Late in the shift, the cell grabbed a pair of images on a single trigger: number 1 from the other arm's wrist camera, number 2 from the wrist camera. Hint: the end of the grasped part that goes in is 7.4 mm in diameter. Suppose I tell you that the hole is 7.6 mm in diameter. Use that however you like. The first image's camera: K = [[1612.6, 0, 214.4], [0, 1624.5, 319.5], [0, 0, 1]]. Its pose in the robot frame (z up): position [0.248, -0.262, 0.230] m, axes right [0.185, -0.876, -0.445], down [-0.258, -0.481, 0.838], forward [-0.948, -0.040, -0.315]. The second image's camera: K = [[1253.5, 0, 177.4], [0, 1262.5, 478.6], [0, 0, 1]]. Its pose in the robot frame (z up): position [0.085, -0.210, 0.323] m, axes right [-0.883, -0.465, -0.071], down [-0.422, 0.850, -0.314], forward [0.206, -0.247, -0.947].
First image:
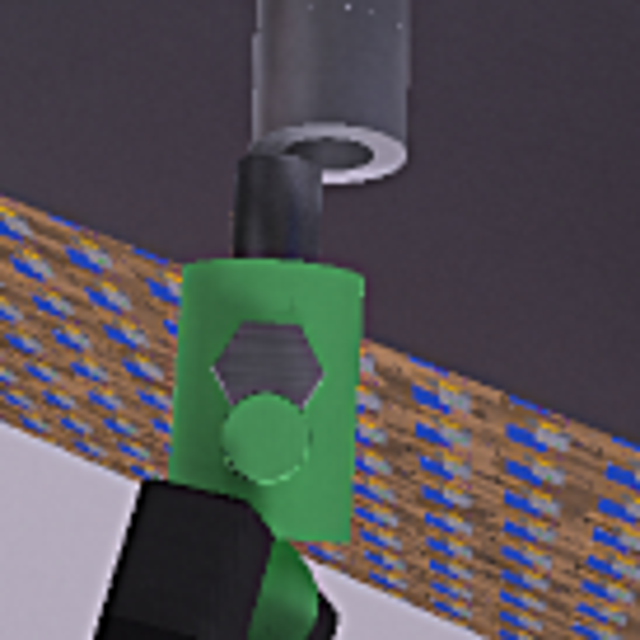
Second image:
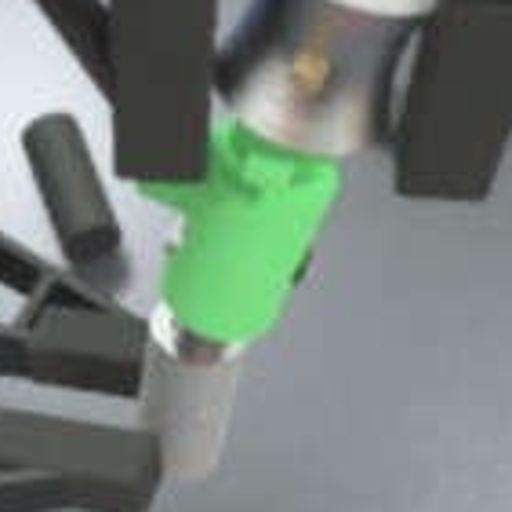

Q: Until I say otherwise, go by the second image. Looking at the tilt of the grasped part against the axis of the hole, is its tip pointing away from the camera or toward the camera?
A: away
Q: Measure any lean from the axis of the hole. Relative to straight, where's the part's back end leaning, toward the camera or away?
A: It's leaning toward the camera.
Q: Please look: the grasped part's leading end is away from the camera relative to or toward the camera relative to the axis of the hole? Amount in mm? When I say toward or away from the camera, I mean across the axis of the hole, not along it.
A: toward, 4.1 mm
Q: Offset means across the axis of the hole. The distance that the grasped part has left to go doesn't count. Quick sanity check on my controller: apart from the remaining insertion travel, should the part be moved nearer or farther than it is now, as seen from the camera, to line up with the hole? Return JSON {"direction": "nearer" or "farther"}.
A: {"direction": "farther"}
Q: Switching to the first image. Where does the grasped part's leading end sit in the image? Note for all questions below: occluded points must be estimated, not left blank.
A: [279, 164]
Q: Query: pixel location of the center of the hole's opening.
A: [328, 155]
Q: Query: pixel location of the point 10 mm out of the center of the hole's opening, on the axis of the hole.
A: [324, 270]
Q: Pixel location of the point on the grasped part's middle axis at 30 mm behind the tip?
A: [257, 527]
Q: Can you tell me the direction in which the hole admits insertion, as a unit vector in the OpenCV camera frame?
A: [0.05, -0.96, 0.27]
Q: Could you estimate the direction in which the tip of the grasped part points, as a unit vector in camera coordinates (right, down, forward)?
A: [0.06, -0.99, 0.13]
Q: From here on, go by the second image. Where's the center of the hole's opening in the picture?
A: [199, 327]
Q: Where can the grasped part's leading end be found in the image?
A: [198, 345]
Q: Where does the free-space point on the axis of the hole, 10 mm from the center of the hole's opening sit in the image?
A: [210, 269]
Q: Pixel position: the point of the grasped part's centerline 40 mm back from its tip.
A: [299, 93]
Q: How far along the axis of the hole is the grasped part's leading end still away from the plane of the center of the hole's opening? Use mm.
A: 0.6 mm
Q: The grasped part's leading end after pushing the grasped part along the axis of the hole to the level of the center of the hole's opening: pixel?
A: [197, 348]
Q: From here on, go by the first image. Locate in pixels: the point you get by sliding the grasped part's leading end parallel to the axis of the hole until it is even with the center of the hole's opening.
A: [279, 156]
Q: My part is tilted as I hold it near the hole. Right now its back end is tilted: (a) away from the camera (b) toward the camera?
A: a
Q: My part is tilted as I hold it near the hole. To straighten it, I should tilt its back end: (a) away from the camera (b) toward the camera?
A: b
